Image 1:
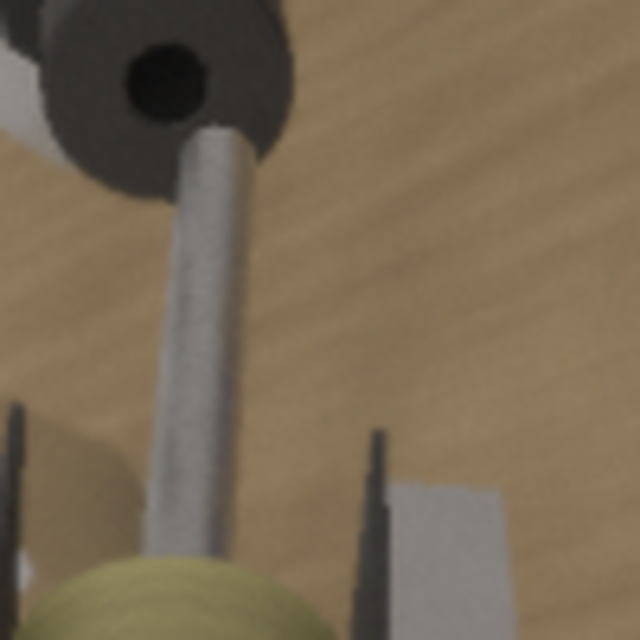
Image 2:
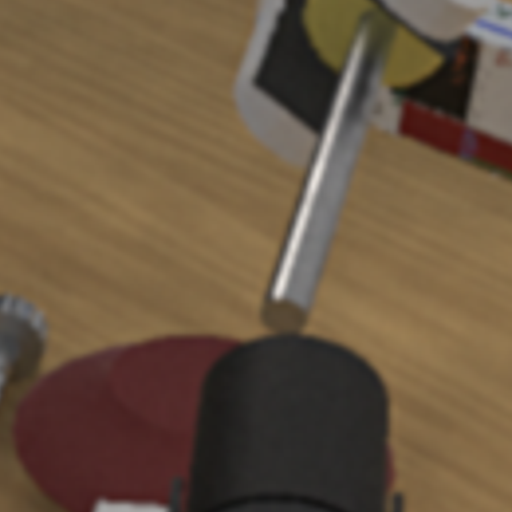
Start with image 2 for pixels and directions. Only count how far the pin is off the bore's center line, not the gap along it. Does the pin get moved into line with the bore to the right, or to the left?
right
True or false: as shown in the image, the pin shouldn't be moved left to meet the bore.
True
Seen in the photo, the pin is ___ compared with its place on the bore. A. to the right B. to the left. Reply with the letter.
B
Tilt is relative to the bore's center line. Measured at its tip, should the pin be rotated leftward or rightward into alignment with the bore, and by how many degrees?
Rightward, 8°
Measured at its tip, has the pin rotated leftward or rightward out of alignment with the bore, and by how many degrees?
Leftward, 8°
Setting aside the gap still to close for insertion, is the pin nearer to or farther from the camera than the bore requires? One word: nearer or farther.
farther
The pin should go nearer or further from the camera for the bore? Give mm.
Nearer, 2.0 mm.
